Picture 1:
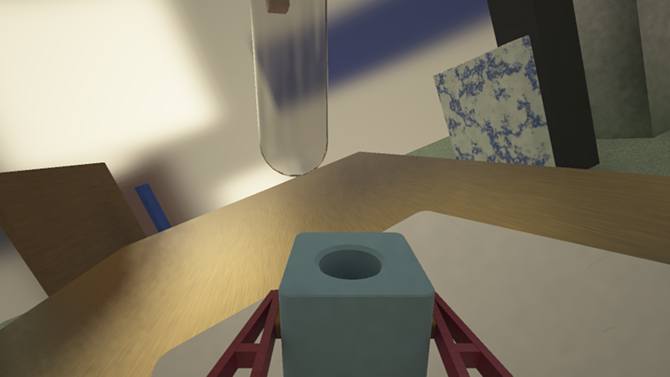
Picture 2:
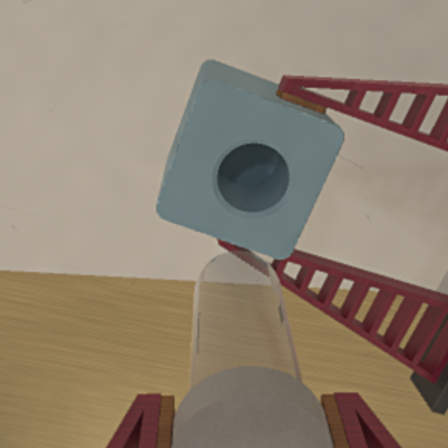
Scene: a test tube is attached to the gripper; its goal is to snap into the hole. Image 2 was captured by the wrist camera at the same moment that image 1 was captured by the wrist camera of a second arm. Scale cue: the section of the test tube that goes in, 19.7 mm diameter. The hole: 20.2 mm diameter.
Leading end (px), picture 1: x=295, y=175
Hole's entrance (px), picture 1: x=350, y=259
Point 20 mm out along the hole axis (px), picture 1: x=351, y=199
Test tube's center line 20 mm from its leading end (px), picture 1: x=292, y=105
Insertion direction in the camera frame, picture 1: [0.00, 0.97, 0.24]
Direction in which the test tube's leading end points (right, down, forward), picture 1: [0.00, 0.97, 0.24]
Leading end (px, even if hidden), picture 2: x=236, y=275
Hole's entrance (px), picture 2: x=253, y=179
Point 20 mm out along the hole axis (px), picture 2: x=259, y=204
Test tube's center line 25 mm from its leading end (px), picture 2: x=240, y=330
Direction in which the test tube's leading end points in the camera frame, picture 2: [0.02, -0.33, 0.94]
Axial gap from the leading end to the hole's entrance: 27.5 mm
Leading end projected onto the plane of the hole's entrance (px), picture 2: x=231, y=232
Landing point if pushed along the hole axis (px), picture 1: x=298, y=259

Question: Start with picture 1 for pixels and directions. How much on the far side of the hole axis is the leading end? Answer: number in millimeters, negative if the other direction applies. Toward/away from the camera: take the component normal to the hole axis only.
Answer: 0.8

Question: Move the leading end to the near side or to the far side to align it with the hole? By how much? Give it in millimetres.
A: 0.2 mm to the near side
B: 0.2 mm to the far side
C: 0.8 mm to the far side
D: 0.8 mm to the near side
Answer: D
